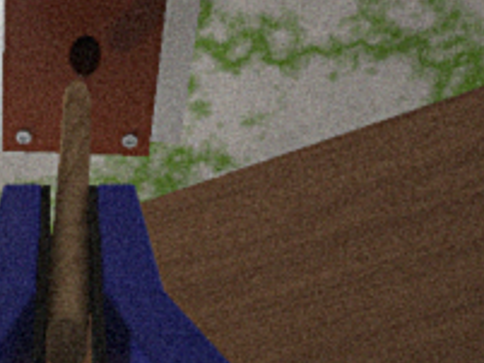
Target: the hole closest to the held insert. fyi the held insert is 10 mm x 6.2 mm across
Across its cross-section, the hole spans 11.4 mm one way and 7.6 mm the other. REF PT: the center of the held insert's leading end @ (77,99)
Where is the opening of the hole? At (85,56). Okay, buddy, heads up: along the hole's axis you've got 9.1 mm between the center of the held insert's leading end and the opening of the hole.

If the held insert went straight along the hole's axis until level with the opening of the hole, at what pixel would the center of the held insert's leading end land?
(76,77)

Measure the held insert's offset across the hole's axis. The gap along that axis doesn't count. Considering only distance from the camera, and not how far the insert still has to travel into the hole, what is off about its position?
It is too far from the camera

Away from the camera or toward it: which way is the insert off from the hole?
away

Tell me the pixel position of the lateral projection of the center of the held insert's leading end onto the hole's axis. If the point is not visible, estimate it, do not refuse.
(86,77)

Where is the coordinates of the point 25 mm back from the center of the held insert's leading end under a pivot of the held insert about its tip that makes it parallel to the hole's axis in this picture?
(78,175)

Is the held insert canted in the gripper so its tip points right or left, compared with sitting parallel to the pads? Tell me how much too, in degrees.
2° right

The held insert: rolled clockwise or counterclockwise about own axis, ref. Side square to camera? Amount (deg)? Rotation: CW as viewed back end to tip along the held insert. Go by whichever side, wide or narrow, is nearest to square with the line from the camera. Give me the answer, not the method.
2° counterclockwise

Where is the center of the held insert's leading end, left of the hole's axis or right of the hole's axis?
left

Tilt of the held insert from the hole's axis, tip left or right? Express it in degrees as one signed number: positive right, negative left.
2

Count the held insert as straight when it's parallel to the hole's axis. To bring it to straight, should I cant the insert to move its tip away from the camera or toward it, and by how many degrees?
Tip toward the camera, 2°

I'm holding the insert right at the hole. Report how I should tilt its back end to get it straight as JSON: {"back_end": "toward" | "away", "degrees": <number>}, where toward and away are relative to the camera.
{"back_end": "away", "degrees": 2}
